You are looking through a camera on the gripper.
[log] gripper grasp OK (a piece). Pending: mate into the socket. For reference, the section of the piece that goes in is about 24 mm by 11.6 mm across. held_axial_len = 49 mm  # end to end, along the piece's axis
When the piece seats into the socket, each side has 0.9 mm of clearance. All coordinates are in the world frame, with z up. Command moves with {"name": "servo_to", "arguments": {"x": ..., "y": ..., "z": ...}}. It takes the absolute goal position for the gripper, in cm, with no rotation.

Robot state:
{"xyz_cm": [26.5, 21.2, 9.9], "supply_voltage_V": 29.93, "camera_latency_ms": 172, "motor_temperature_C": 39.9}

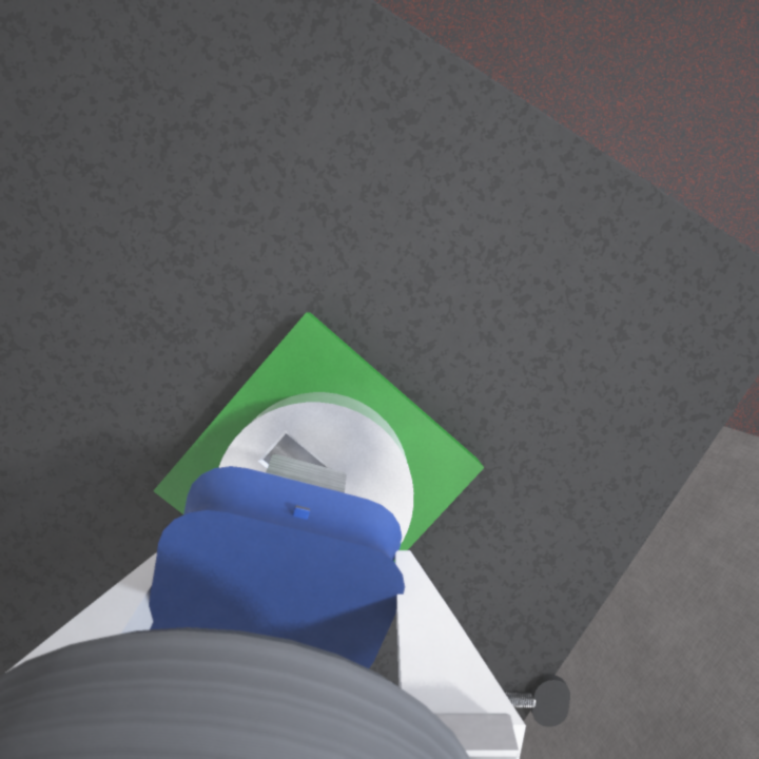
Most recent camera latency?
172 ms

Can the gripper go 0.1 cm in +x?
{"name": "servo_to", "arguments": {"x": 26.6, "y": 21.2, "z": 9.9}}
